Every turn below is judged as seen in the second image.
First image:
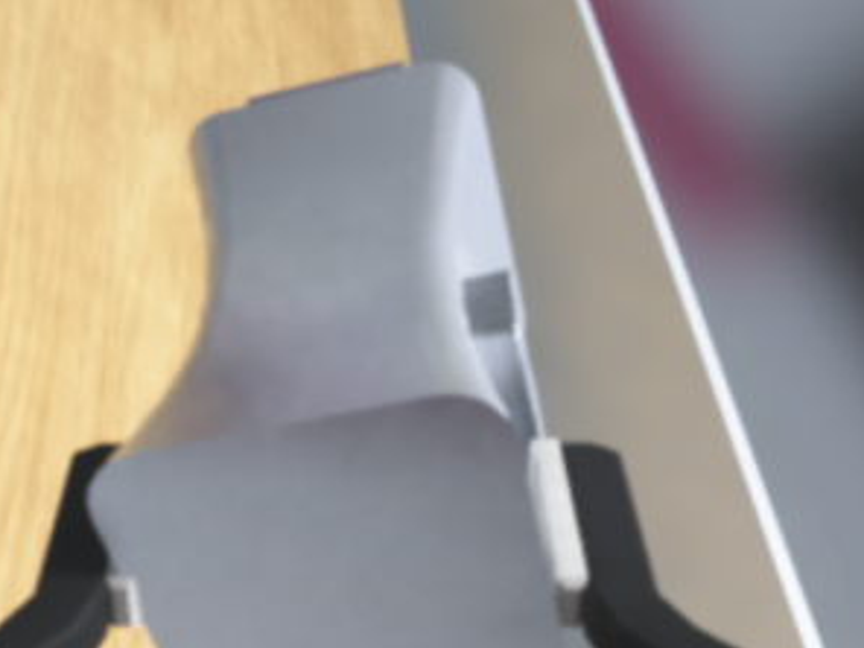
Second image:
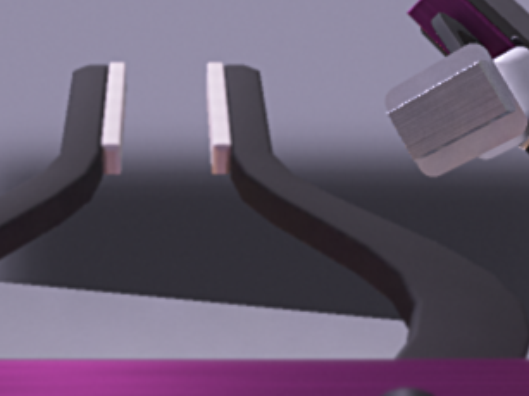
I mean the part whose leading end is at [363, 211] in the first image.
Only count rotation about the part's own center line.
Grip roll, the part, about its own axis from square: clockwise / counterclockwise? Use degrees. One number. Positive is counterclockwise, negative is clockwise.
-15
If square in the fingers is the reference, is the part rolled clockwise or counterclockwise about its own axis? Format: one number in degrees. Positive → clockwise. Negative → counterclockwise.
15
